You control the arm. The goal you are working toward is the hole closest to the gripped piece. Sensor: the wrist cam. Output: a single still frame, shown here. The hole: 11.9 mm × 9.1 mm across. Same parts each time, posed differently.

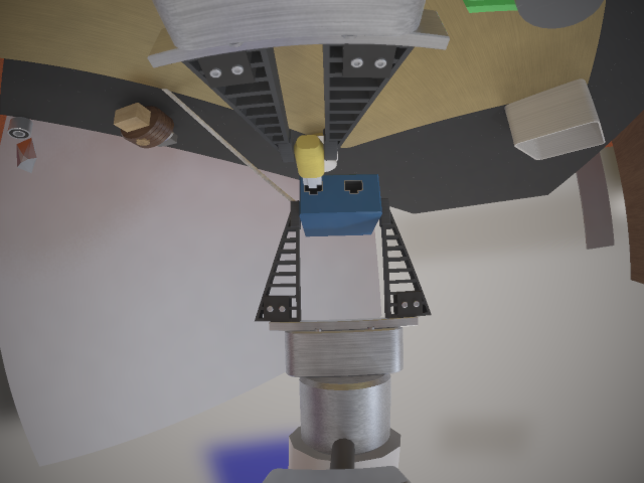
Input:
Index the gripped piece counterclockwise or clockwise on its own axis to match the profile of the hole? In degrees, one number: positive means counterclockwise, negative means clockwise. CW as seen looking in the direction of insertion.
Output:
0
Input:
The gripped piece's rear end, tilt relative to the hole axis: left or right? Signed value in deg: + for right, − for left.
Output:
0
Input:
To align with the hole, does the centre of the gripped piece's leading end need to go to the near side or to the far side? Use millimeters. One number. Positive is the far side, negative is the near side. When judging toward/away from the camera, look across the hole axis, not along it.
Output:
0
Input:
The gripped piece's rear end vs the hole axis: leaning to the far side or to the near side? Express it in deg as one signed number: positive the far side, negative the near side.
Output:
0
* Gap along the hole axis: 10 mm

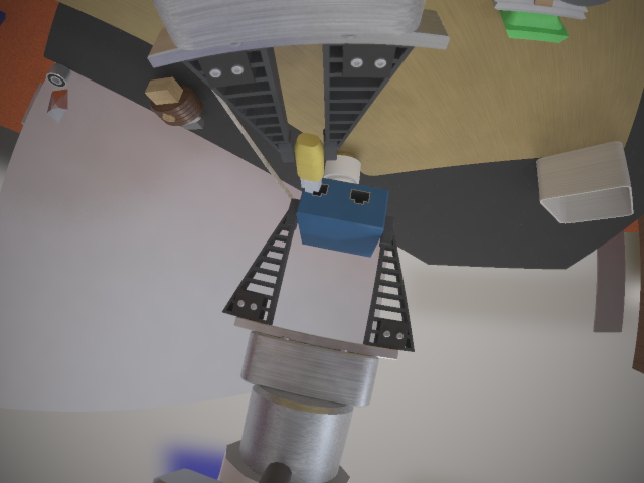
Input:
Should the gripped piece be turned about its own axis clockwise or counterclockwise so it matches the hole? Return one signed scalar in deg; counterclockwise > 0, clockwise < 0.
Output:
7
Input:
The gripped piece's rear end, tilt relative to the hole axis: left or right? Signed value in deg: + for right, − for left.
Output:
0
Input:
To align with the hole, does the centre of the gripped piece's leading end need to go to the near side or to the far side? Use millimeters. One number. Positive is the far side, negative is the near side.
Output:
-2
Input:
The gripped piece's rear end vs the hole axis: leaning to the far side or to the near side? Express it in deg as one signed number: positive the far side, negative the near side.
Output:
0
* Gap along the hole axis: 0 mm
